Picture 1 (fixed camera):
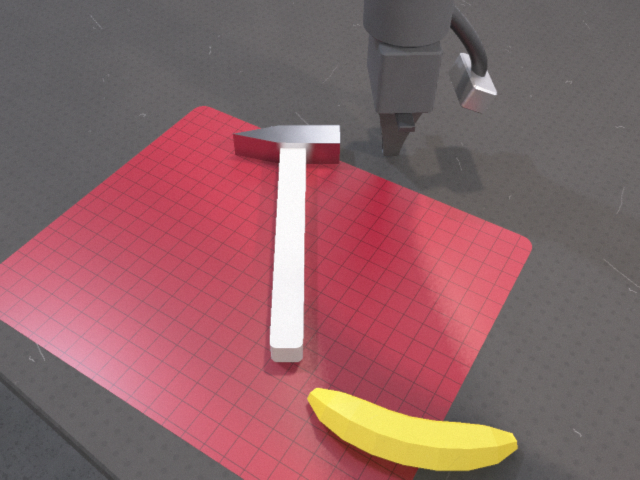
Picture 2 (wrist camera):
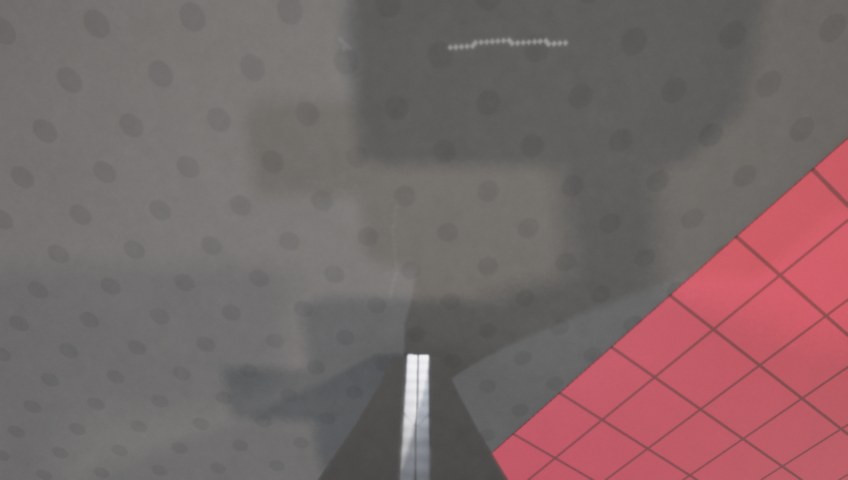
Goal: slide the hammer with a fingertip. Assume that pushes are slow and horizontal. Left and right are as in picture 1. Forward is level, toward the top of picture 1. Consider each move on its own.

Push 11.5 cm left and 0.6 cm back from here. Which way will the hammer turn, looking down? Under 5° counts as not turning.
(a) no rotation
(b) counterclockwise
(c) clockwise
b

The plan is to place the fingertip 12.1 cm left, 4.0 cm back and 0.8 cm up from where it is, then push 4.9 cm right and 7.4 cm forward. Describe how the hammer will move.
It slides, and turns clockwise by about 25° (seen from above).
